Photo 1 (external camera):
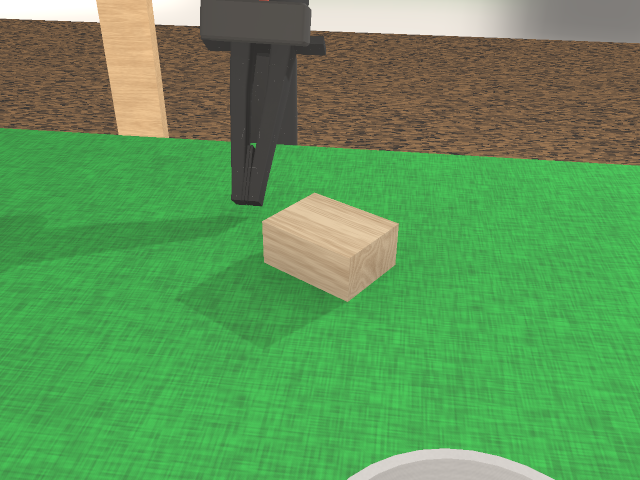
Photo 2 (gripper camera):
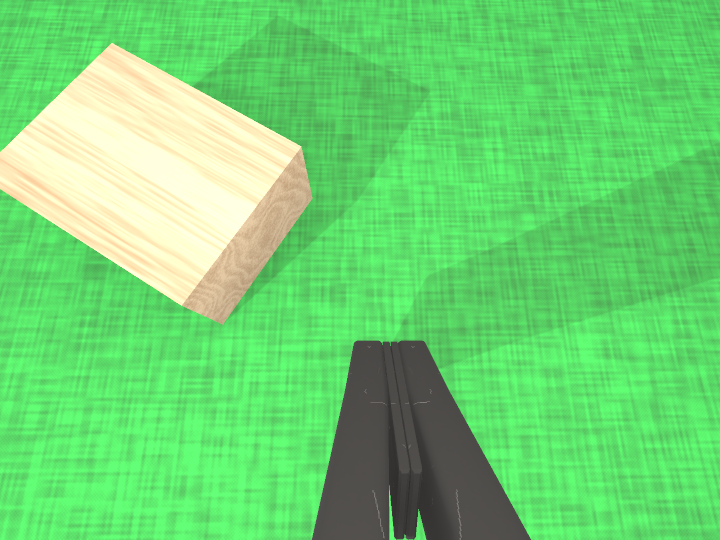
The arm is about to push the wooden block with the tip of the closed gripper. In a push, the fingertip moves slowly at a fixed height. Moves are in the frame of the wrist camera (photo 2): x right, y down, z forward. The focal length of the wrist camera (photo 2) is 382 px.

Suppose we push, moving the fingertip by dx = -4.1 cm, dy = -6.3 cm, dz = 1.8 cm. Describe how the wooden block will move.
It slides, and turns counterclockwise by about 25° (seen from above).

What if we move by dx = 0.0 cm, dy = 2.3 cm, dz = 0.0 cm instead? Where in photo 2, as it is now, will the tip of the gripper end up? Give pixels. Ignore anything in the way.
(388, 451)
